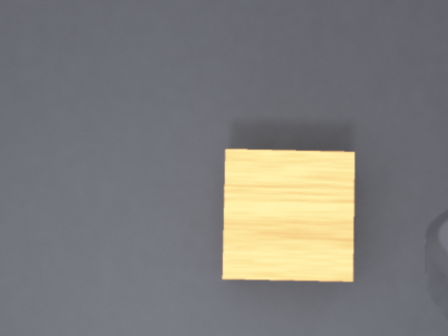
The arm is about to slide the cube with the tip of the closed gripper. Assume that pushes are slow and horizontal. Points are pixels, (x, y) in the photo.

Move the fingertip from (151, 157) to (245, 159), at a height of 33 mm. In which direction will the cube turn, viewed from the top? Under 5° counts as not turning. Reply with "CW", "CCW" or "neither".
CW
